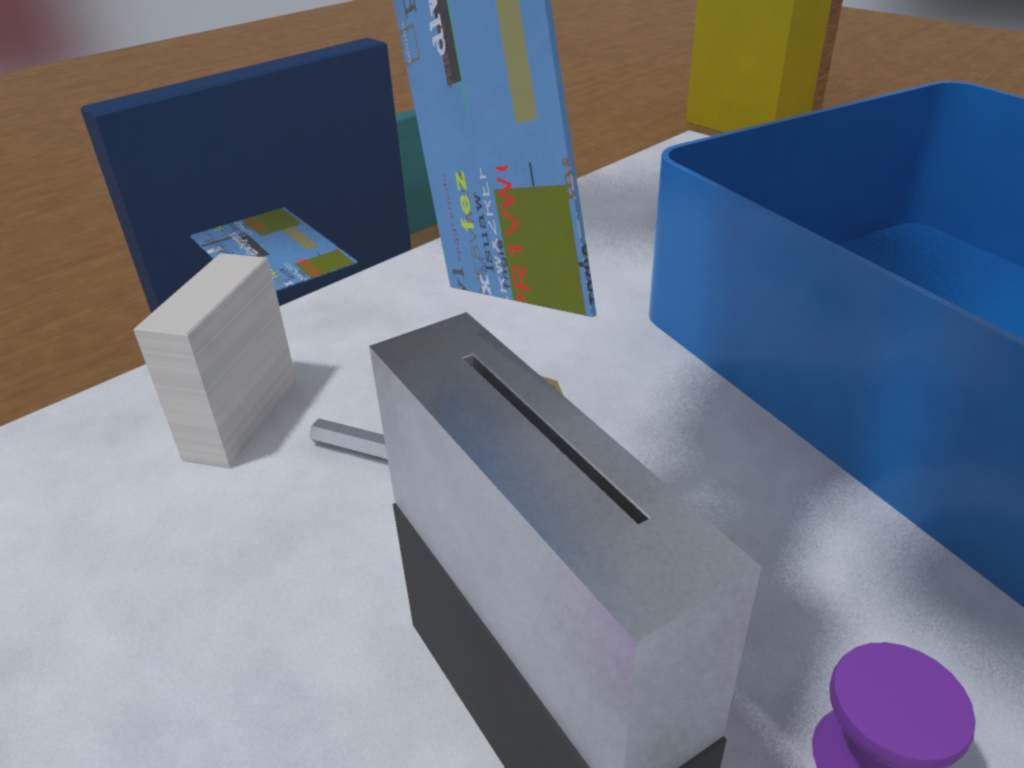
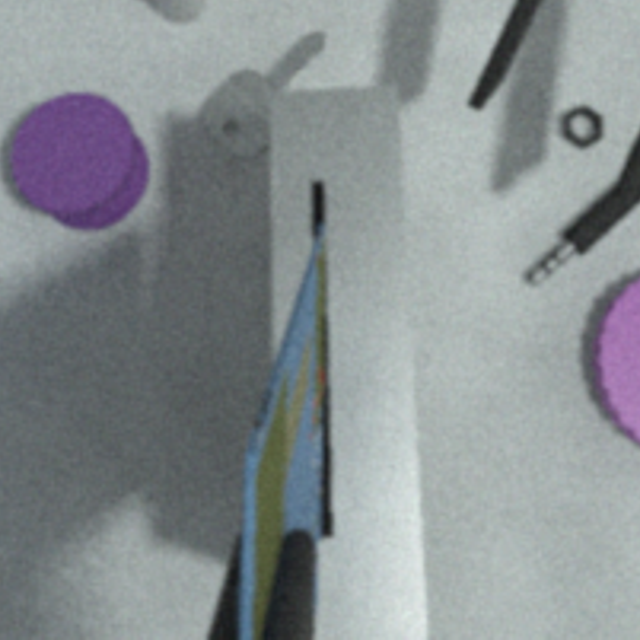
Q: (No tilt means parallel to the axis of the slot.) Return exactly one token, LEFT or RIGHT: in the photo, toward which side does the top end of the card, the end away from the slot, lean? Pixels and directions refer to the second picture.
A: LEFT
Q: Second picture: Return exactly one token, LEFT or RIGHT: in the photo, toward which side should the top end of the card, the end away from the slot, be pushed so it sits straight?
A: RIGHT
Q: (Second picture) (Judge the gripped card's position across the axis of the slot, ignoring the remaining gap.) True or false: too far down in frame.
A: True
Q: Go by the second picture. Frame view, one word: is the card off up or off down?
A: down
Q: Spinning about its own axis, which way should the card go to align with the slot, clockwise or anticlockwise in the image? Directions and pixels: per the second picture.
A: It should go anticlockwise.
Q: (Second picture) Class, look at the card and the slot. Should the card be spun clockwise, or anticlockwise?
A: anticlockwise
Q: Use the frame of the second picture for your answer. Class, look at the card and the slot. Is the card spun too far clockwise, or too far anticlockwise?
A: clockwise
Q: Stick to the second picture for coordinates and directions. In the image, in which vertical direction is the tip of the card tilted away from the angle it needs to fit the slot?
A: Up
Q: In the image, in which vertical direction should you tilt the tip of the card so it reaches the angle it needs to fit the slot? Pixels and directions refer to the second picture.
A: Down
